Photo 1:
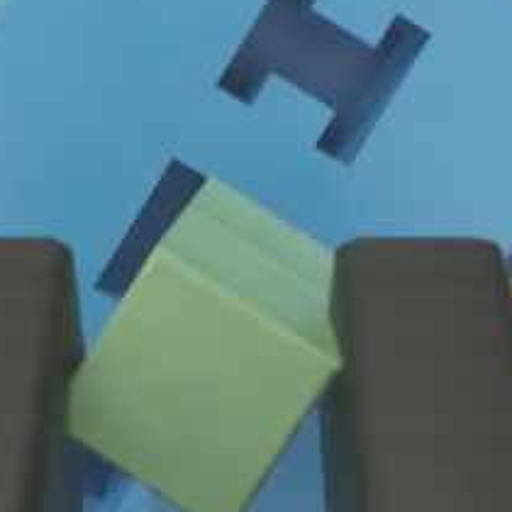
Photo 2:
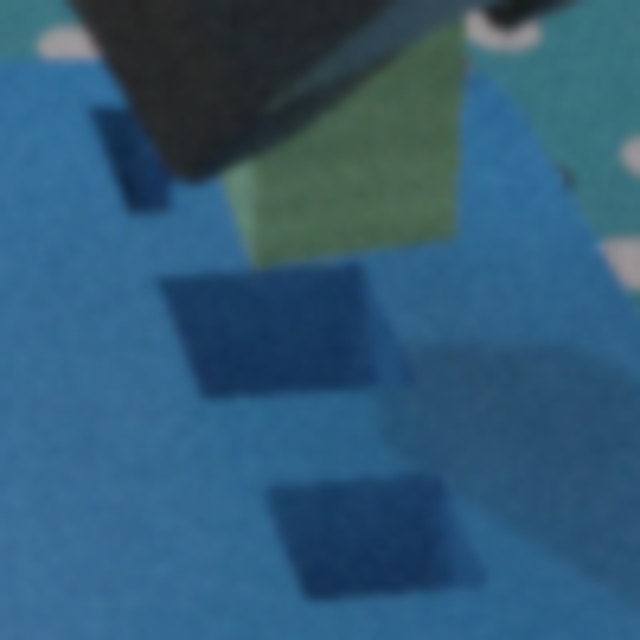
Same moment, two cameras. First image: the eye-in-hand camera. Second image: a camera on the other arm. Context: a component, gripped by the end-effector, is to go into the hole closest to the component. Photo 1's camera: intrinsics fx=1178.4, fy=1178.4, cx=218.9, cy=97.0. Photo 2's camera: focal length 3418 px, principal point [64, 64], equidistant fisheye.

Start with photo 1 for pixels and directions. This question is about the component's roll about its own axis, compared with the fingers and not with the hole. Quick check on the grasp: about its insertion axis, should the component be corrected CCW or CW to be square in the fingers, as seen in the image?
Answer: CCW
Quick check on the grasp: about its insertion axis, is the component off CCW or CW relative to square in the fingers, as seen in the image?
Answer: CW
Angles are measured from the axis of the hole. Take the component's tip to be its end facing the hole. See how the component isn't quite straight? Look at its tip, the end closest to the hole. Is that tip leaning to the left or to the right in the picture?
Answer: Right
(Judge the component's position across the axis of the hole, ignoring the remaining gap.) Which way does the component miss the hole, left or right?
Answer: right
